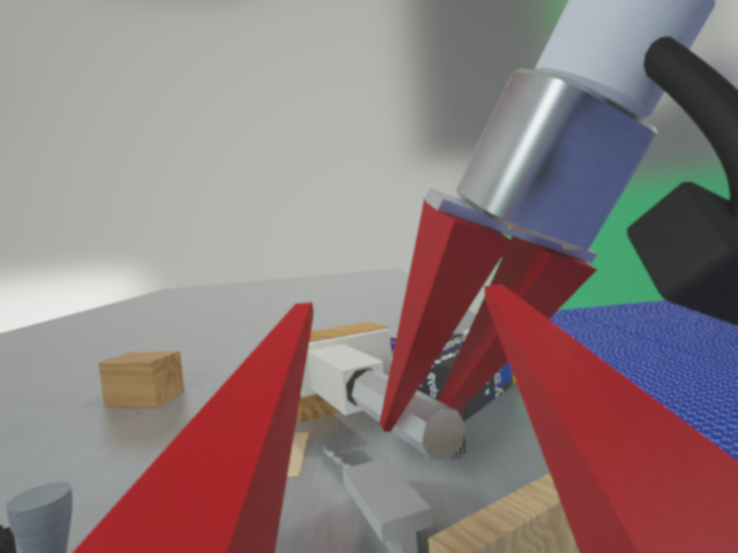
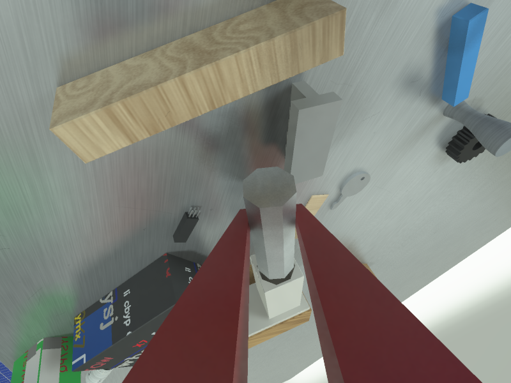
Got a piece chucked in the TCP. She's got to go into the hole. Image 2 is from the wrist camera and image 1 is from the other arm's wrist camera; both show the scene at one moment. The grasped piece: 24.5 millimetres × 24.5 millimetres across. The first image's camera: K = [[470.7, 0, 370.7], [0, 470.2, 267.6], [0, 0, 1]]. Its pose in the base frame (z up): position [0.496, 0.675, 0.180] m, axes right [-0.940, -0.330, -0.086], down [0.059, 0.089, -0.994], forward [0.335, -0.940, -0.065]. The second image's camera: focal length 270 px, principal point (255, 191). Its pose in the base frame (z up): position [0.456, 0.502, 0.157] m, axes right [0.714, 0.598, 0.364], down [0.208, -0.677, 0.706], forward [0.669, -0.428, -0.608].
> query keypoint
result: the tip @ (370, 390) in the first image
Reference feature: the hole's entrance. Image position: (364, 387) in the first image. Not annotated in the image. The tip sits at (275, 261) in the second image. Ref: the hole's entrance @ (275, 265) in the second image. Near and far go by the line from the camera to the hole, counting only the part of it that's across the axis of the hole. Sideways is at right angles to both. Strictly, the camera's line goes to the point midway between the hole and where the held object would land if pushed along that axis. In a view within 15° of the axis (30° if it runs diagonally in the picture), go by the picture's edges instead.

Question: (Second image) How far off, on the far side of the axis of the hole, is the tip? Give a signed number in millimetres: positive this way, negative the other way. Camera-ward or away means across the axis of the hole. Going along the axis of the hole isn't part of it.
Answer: -0.9

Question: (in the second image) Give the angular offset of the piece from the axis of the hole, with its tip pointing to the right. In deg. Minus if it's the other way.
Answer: 0.4
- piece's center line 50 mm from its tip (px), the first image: (410, 413)
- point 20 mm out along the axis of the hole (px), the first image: (377, 395)
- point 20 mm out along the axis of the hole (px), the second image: (275, 253)
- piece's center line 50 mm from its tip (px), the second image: (272, 223)
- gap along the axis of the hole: 8.9 mm
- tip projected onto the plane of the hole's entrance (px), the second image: (275, 266)
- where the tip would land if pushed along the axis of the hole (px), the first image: (364, 386)

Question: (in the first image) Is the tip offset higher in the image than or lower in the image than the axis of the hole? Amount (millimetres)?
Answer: higher, 0.9 mm
